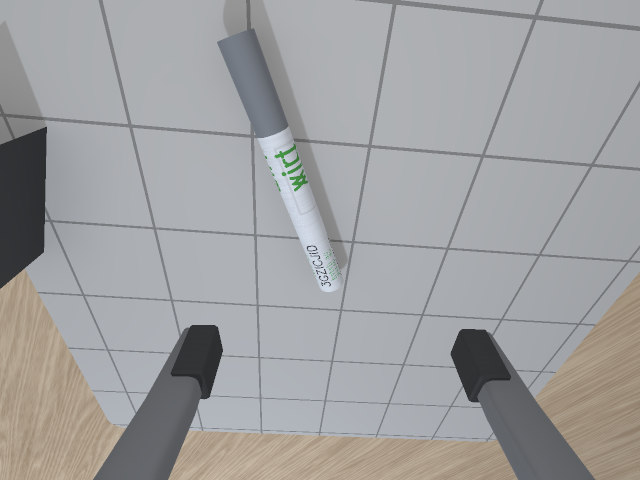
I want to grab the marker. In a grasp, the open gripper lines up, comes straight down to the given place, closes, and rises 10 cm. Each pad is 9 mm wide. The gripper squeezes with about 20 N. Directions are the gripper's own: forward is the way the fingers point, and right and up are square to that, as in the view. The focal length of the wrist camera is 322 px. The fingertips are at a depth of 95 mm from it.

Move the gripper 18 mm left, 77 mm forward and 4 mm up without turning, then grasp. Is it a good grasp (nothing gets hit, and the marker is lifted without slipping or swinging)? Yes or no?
No

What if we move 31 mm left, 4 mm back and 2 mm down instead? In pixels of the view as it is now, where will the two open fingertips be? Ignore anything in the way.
(108, 351) and (349, 354)

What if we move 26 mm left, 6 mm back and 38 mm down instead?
(155, 423) and (355, 425)

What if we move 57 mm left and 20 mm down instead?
(53, 375) and (265, 378)

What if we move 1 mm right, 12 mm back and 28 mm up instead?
(192, 296) and (511, 302)
